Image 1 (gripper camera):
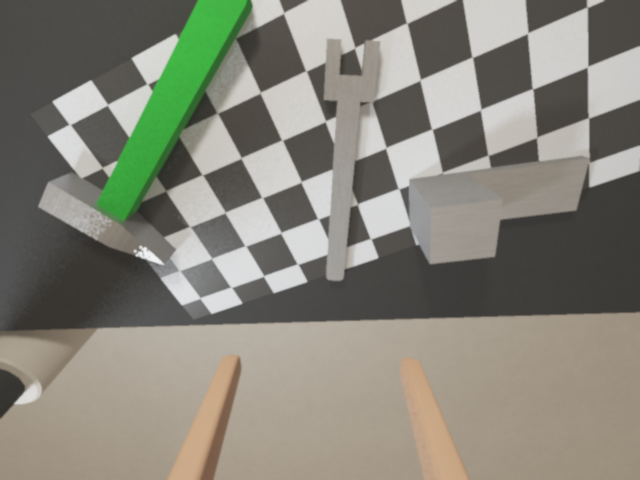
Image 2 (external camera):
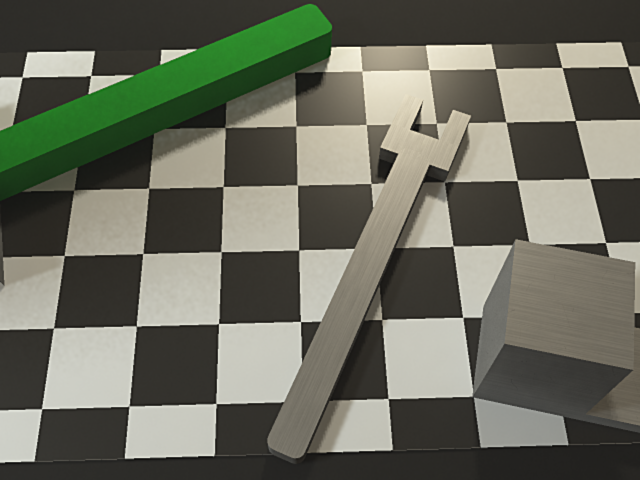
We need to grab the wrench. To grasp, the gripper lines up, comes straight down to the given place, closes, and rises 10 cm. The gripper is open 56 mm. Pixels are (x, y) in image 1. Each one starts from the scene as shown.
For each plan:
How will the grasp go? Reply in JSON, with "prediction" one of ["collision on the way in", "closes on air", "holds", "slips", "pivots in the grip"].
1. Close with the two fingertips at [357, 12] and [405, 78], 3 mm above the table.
{"prediction": "slips"}
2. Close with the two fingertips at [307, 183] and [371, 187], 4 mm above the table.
{"prediction": "holds"}
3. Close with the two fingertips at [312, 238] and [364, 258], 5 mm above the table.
{"prediction": "pivots in the grip"}
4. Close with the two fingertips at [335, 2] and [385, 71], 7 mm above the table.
{"prediction": "slips"}
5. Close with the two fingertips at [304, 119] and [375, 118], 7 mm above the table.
{"prediction": "holds"}
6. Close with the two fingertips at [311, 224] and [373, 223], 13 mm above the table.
{"prediction": "closes on air"}
